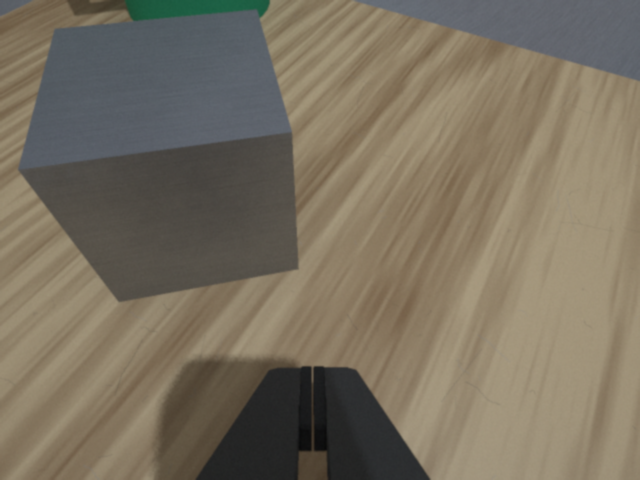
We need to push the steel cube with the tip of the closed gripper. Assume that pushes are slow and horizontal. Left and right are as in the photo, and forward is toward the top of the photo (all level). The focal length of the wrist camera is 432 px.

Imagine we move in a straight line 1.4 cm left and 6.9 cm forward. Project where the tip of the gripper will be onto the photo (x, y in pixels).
(268, 147)

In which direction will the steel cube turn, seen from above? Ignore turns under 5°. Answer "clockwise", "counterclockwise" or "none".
counterclockwise
